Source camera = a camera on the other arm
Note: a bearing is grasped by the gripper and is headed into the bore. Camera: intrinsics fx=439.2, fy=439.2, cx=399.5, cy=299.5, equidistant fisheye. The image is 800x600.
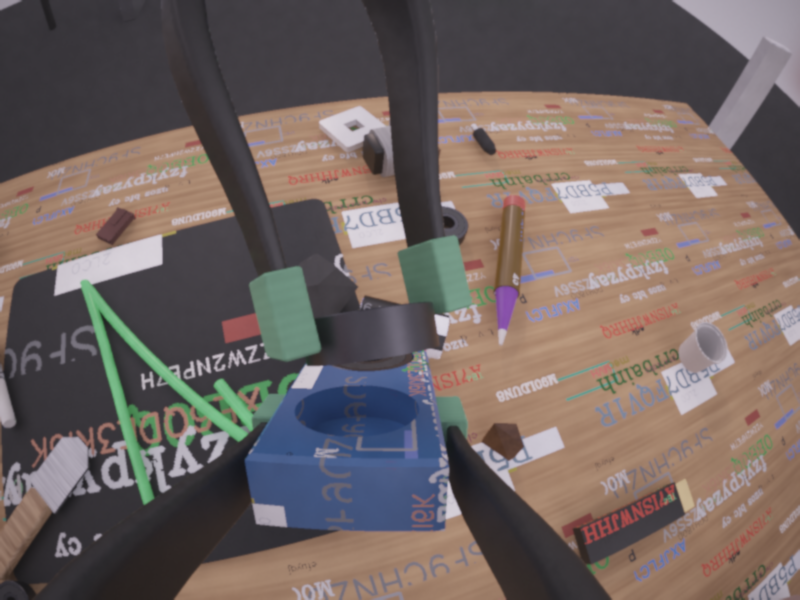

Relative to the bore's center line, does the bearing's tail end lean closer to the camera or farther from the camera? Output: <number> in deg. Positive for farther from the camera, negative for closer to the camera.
14

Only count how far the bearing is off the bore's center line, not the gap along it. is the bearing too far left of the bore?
no

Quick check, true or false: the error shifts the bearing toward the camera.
True

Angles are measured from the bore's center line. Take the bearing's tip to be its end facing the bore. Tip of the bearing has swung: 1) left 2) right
2
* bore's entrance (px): (356, 407)
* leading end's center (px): (373, 355)
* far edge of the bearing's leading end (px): (373, 351)
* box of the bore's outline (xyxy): [294, 385, 419, 436]
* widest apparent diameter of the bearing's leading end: 134 px
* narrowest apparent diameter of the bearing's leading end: 8 px
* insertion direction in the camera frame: [0.00, 0.98, 0.18]
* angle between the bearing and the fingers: 8°
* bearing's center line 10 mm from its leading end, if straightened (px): (372, 313)
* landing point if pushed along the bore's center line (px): (374, 418)
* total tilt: 16°
